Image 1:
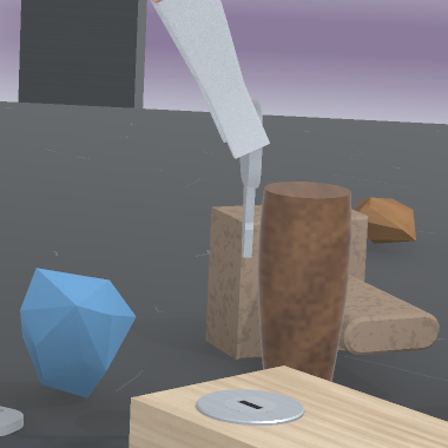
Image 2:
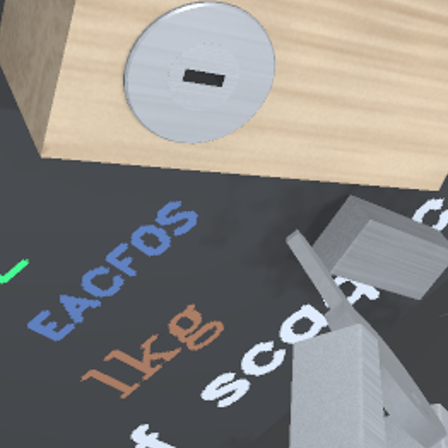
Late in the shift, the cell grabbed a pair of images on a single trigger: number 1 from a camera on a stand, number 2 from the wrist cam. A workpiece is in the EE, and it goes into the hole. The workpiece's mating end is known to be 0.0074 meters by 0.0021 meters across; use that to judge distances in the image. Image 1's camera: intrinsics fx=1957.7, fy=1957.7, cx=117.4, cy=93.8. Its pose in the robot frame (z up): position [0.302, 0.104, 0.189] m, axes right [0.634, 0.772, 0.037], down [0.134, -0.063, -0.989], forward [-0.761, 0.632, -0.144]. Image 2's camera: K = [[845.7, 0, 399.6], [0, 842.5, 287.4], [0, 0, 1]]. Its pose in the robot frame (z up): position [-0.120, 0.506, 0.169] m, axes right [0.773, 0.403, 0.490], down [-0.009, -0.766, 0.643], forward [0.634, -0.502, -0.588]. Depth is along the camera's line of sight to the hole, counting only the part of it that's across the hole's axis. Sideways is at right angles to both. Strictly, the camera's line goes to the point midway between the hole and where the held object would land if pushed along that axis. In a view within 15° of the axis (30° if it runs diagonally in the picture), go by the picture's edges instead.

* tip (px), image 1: [247, 256]
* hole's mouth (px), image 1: [250, 404]
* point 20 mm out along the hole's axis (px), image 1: [254, 329]
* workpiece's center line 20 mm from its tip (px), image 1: [249, 179]
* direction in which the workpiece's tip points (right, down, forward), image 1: [-0.02, 0.98, 0.19]
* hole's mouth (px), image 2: [204, 78]
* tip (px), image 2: [295, 237]
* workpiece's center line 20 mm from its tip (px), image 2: [354, 326]
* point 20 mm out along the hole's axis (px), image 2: [246, 138]
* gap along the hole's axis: 40.1 mm
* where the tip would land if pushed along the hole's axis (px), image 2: [203, 104]
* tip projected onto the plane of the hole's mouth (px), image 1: [239, 409]
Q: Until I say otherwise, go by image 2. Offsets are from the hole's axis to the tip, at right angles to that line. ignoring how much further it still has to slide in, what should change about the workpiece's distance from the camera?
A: make it closer
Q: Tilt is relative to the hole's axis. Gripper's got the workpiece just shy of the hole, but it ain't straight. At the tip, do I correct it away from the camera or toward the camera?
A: Away
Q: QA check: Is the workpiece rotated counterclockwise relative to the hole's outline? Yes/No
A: No
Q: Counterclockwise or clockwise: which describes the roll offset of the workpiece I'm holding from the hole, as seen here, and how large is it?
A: Clockwise, 37°.
